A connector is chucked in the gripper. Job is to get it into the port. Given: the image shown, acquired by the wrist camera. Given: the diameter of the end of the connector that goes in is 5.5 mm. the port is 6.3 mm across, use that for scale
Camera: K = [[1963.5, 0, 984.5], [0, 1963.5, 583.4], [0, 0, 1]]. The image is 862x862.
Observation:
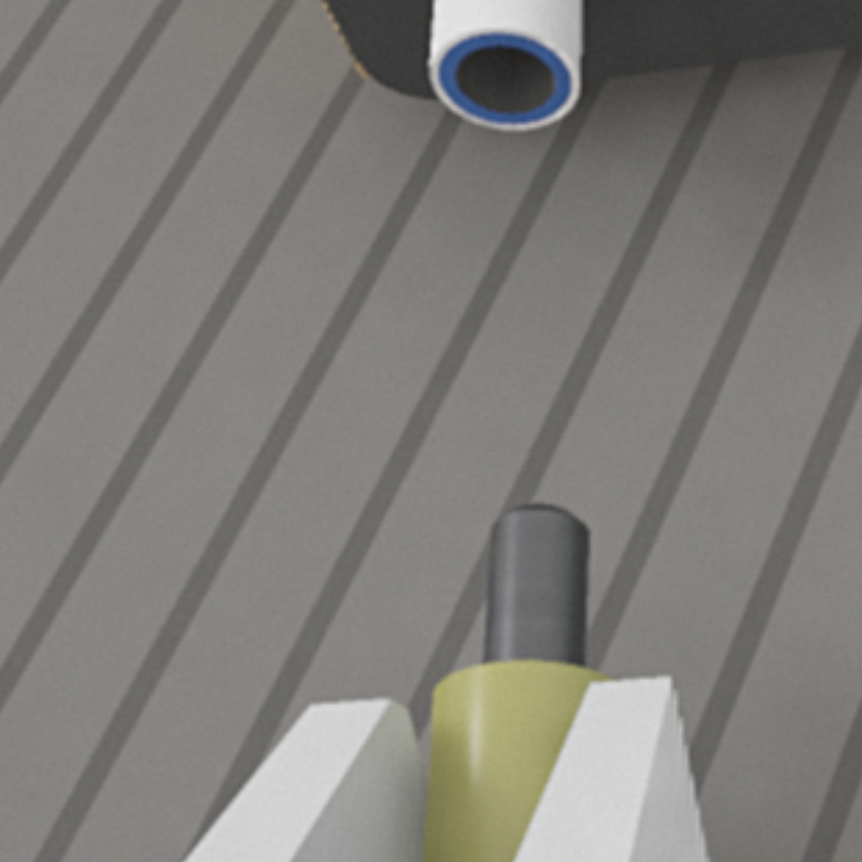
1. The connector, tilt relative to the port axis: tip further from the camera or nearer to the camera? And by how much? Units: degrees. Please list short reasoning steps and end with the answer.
Tip at [541, 519]
10 mm back along its center line: [533, 682]
If it were straight, that would be at [536, 678]
The difference has a component of 4.4 px further from the camera
At about 8.09 px/mm, that's 4.4 / 8.09 = 0.5 mm
Its tail end leans asin(0.5 / 10) = 3° that way, so its tip points nearer to the camera
Answer: Nearer, 3 degrees
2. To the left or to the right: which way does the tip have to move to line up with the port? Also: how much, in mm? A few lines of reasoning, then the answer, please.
Tip at [541, 519], port at [505, 79]
Gap along the axis ≈ 31.9 mm
Pushed straight in, it lands at [555, 92]
Its miss has a component of 50.1 px to the right
Scale that way ≈ 16.09 px/mm
Offset = 50.1 / 16.09 = 3.1 mm
Answer: Left, 3.1 mm
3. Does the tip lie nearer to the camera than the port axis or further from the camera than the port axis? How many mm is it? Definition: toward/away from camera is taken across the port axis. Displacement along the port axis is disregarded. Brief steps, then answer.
Tip at [541, 519], port at [505, 79]
Gap along the axis ≈ 31.9 mm
Pushed straight in, it lands at [555, 92]
Its miss has a component of 8.2 px further from the camera
Scale that way ≈ 10.86 px/mm
Offset = 8.2 / 10.86 = 0.8 mm
Answer: Further, 0.8 mm
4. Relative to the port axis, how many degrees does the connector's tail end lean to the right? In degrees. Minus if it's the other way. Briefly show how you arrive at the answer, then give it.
Tip at [541, 519]
10 mm back along its center line: [533, 682]
If it were straight, that would be at [536, 678]
The difference has a component of 2.8 px to the left
At about 18.87 px/mm, that's 2.8 / 18.87 = 0.1 mm
Its tail end leans asin(0.1 / 10) = 1° that way, so its tip points to the right
Answer: -1
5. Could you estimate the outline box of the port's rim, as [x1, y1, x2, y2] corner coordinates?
[454, 44, 555, 113]
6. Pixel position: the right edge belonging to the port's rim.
[556, 84]
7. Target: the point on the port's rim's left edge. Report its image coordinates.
[454, 74]
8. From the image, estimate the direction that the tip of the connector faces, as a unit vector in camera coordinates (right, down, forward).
[-0.05, -0.90, 0.43]
